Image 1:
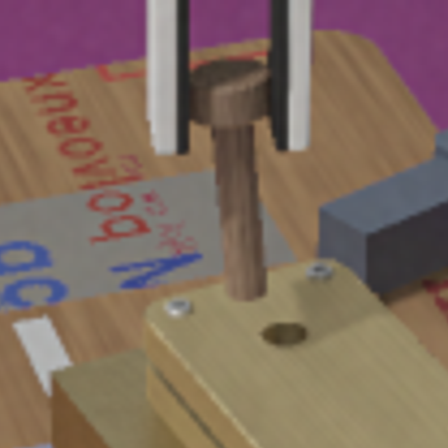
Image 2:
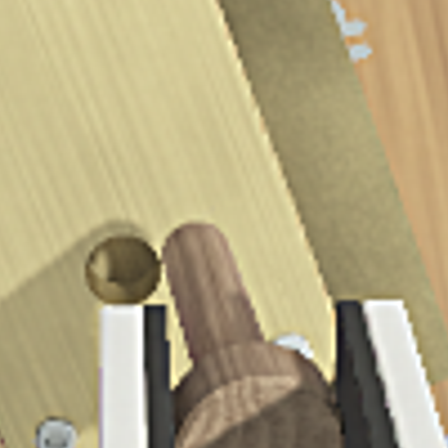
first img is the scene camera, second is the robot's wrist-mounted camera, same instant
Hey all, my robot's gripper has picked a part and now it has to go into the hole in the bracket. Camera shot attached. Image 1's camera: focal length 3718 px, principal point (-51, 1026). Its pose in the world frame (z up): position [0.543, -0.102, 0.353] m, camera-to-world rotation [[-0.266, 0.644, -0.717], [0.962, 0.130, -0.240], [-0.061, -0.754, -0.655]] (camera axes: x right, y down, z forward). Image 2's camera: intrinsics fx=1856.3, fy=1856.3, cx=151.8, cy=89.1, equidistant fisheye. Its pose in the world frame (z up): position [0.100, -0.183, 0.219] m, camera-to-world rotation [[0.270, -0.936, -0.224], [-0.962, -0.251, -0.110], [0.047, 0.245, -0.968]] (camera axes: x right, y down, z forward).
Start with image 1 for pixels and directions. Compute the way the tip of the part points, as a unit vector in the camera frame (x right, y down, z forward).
[0.13, 0.81, 0.57]

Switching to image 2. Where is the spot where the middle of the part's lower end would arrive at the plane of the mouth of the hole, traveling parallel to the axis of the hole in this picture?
(187, 215)

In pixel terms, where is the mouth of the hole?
(123, 271)

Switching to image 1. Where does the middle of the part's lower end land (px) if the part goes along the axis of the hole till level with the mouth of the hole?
(248, 355)

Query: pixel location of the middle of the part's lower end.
(247, 292)

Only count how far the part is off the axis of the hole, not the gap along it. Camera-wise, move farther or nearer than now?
Farther

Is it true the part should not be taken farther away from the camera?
No

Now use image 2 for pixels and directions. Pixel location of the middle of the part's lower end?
(195, 253)

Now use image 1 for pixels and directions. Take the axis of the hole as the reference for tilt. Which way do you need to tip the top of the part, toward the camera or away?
toward

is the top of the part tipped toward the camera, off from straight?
no

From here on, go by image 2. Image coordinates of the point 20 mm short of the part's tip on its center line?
(230, 358)

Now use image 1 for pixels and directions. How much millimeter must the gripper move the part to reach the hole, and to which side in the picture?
5.7 mm to the right

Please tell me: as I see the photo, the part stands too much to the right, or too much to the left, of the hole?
Too much to the left

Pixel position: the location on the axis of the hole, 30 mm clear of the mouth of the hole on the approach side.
(284, 160)

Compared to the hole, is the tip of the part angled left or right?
Right.

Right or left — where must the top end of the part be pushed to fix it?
It must be pushed to the right.

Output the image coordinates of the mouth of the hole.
(284, 334)

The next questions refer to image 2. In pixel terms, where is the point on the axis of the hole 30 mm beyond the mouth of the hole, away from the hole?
(135, 396)

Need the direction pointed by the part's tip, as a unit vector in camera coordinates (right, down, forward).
[-0.12, -0.34, 0.93]

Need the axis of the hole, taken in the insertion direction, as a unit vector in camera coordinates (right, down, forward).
[-0.05, -0.25, 0.97]

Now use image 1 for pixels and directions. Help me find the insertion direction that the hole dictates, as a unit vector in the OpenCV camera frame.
[0.06, 0.75, 0.65]

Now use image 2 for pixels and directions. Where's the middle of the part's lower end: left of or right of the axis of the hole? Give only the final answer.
right

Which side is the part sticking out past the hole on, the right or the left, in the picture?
right
